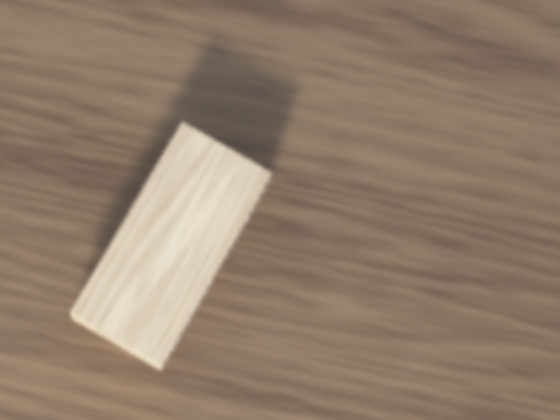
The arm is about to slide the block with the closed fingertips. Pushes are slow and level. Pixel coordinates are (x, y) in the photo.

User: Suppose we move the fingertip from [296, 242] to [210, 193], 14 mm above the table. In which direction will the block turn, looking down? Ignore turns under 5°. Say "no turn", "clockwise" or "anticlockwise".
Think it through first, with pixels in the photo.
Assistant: In the photo, it goes mostly left.
The center of mass is at [171, 246].
The push's line passes above the center of mass.
Pushing left, above the center of mass, turns it counterclockwise.
Answer: anticlockwise
